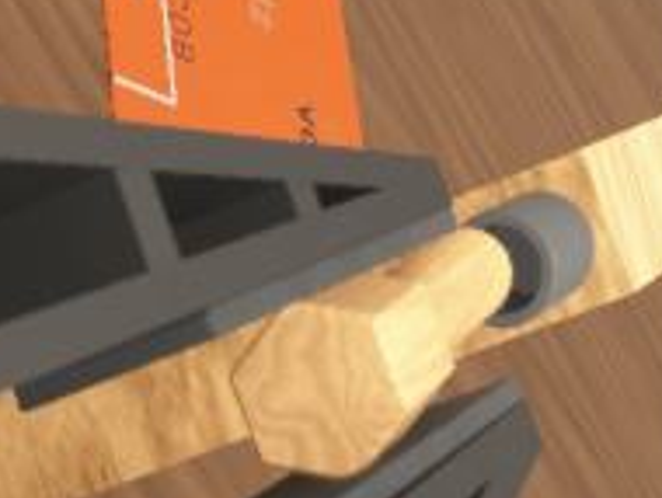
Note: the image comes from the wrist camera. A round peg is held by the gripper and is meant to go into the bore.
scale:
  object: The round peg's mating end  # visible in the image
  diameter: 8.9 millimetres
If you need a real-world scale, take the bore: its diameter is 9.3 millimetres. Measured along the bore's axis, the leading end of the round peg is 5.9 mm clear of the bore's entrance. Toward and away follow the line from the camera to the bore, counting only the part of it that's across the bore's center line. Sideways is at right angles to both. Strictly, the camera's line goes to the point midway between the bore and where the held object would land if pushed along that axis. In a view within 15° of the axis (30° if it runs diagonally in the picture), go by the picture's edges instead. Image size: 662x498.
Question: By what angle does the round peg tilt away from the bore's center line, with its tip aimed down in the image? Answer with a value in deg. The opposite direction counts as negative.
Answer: -4
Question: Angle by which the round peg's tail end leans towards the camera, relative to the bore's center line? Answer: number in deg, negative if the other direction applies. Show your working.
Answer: Tip at (469, 271)
30 mm back along its center line: (372, 348)
If it were straight, that would be at (328, 345)
The difference has a component of 36.5 px closer to the camera
At about 11.24 px/mm, that's 36.5 / 11.24 = 3.2 mm
Its tail end leans asin(3.2 / 30) = 6° that way, so its tip points farther from the camera
Final answer: +6
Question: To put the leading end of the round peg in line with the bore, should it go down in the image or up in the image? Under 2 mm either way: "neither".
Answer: neither
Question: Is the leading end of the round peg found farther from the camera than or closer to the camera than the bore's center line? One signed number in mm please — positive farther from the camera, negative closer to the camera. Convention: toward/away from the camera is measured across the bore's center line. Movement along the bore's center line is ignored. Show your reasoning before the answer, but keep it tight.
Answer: Tip at (469, 271), bore at (499, 269)
Gap along the axis ≈ 5.9 mm
Pushed straight in, it lands at (491, 260)
Its miss has a component of 3.3 px farther from the camera
Scale that way ≈ 9.18 px/mm
Offset = 3.3 / 9.18 = 0.4 mm
Final answer: +0.4
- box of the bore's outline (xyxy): [457, 224, 542, 315]
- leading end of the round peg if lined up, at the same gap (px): (477, 281)
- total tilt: 7 degrees
